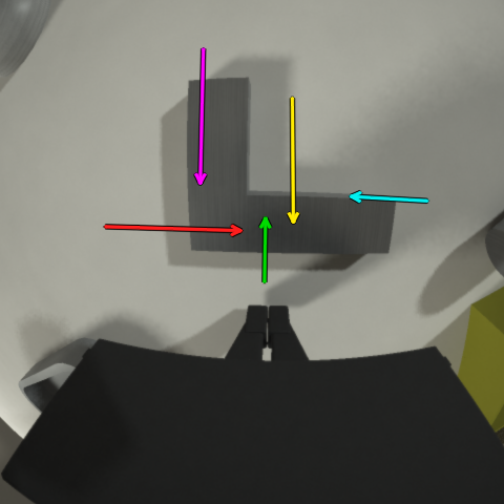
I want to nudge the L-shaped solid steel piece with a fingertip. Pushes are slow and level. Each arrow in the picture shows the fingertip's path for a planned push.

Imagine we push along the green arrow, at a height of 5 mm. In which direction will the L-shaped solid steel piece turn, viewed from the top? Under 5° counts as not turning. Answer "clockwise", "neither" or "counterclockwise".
neither
